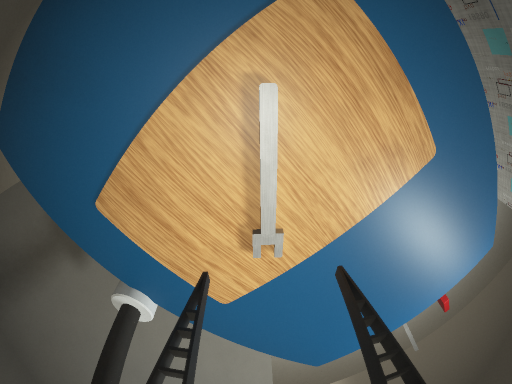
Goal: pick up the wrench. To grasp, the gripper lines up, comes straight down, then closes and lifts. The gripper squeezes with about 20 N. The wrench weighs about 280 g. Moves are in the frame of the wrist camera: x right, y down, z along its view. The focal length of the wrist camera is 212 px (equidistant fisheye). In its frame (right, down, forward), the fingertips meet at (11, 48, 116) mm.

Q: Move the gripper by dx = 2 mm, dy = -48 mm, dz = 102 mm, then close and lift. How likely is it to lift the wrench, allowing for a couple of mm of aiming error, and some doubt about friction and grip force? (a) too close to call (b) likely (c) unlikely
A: a

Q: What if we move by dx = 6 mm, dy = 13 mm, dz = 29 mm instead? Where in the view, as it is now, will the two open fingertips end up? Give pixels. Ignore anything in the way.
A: (226, 277) and (328, 272)

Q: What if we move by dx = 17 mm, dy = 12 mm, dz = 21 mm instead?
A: (240, 281) and (346, 273)

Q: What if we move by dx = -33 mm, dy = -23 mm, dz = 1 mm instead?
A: (156, 235) and (284, 235)

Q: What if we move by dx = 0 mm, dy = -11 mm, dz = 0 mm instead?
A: (208, 259) and (337, 253)
